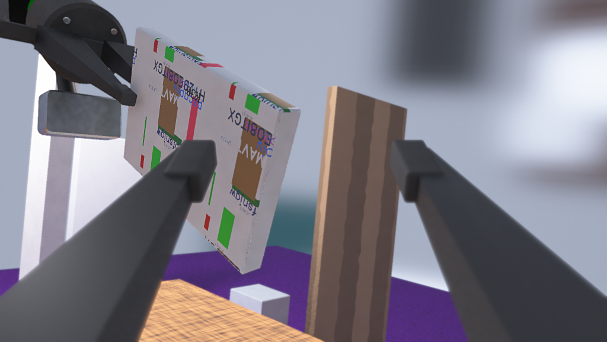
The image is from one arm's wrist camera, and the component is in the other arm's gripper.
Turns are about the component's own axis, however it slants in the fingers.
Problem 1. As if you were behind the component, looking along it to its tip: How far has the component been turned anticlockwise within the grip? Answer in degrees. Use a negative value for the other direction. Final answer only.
-7
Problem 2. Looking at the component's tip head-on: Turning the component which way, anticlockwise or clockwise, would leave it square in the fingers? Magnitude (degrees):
Clockwise, 7 degrees
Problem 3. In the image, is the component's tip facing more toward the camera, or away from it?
Toward
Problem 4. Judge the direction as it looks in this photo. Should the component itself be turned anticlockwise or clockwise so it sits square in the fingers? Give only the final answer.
Clockwise
